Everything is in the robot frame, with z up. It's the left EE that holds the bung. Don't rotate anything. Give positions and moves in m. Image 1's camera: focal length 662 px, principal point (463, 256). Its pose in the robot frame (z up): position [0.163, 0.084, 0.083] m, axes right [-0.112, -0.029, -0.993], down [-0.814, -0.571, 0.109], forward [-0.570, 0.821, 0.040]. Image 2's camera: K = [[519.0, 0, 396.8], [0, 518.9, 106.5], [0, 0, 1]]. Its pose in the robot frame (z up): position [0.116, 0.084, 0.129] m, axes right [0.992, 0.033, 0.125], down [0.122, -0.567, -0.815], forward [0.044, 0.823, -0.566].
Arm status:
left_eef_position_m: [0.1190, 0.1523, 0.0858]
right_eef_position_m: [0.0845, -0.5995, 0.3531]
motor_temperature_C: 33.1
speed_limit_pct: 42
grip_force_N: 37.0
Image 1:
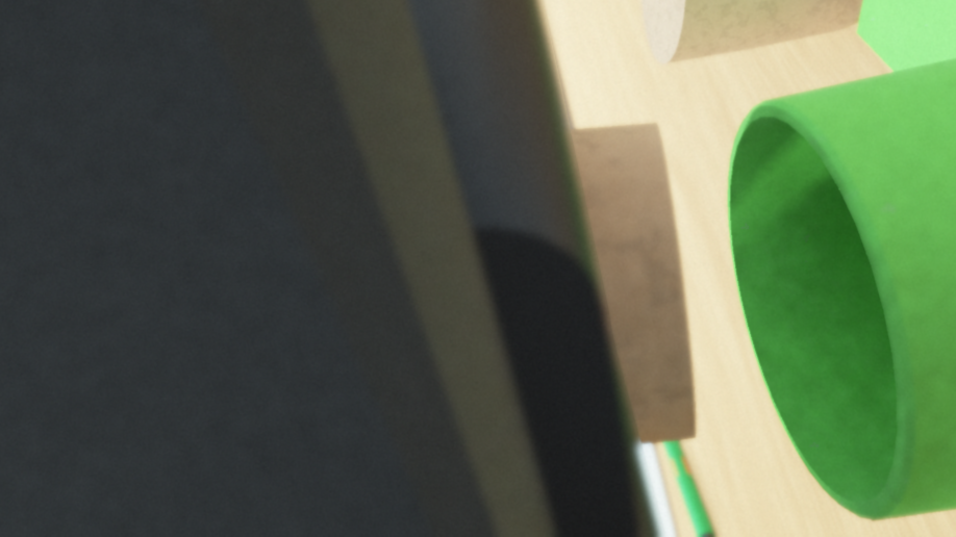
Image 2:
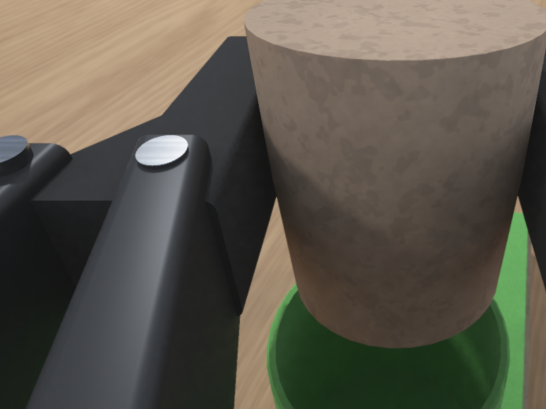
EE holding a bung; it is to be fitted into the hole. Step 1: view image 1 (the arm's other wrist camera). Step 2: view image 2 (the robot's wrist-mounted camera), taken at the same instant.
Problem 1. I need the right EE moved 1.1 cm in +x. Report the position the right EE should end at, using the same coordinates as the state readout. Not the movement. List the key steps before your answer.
Now at [0.0845, -0.5995, 0.3531]
Move by [0.0110, 0.0000, 0.0000]
x: 0.0845 + 0.0110 = 0.0955
y: -0.5995 + 0.0000 = -0.5995
z: 0.3531 + 0.0000 = 0.3531
Answer: [0.0955, -0.5995, 0.3531]
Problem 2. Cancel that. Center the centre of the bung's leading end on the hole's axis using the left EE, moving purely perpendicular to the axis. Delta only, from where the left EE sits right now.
[-0.0011, -0.0053, 0.0000]
